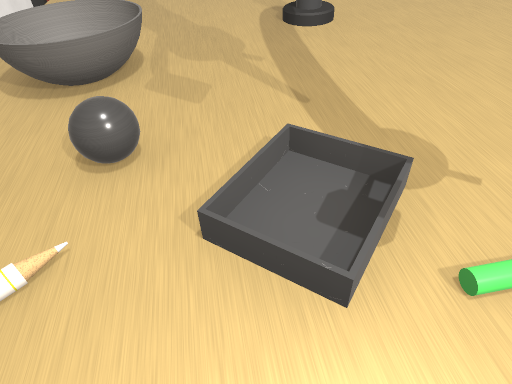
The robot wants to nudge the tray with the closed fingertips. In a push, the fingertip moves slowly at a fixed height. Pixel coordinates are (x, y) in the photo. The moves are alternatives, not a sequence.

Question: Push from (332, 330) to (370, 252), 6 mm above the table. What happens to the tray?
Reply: It slides, and turns counterclockwise by about 20° (seen from above).

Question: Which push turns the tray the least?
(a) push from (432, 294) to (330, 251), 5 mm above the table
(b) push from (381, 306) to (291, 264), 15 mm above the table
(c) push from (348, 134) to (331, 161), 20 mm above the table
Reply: (c)

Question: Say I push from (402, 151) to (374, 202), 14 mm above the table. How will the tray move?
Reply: It slides, and turns clockwise by about 20° (seen from above).

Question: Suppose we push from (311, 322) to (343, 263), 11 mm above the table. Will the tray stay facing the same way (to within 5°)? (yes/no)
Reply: no

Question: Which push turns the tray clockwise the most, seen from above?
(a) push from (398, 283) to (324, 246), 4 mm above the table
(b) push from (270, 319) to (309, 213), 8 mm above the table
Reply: (a)

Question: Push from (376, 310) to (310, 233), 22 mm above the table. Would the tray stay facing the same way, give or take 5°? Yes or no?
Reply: No

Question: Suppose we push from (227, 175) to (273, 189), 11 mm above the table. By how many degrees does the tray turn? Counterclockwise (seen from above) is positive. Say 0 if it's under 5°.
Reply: 0

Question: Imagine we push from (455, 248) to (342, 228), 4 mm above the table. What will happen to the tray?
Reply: It slides, and turns clockwise by about 5° (seen from above).
